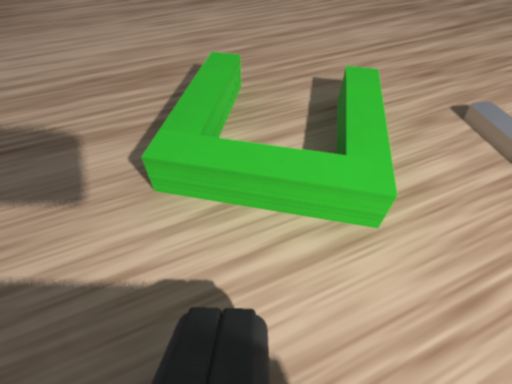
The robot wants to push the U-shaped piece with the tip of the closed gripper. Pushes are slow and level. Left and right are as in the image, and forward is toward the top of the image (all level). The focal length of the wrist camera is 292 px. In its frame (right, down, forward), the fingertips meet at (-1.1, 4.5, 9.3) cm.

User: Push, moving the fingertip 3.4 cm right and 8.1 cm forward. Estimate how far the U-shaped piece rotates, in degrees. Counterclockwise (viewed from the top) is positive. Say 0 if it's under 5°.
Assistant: 13
